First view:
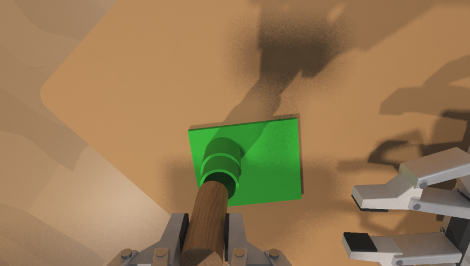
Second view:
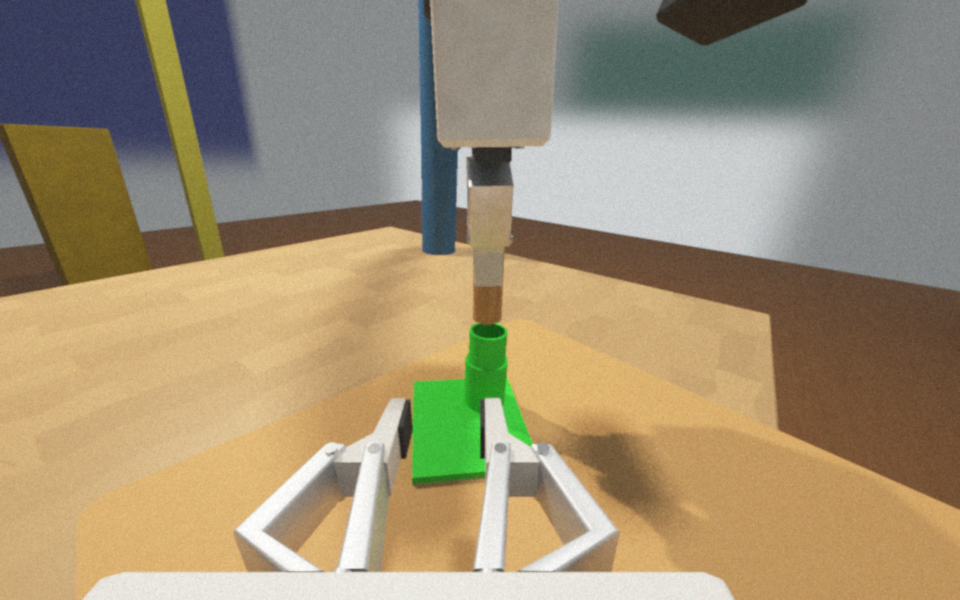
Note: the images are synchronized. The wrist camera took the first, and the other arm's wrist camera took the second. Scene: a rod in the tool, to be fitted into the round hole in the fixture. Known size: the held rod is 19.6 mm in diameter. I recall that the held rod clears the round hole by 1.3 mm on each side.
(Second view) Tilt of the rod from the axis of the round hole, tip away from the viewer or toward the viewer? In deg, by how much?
1.2 degrees toward
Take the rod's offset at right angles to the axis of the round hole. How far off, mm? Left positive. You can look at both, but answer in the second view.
1.6 mm
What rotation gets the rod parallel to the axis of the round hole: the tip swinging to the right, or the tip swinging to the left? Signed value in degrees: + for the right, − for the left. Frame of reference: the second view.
-1.9
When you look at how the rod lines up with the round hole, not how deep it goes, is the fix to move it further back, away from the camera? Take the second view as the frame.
No
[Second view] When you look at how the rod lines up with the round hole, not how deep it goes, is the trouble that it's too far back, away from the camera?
Yes
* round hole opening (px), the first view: (219,187)
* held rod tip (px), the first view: (212,194)
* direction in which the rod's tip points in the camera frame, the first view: [0.02, -0.35, 0.94]
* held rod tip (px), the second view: (487,318)
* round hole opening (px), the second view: (488,330)
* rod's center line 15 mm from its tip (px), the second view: (487,297)
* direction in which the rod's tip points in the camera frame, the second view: [-0.02, 0.93, 0.37]
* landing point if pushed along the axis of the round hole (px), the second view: (486,327)
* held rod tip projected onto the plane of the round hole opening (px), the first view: (213,188)
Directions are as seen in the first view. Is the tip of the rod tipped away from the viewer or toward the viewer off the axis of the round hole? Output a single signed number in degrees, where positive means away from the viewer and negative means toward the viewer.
-1.9
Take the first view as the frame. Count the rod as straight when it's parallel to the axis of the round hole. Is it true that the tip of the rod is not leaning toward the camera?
No
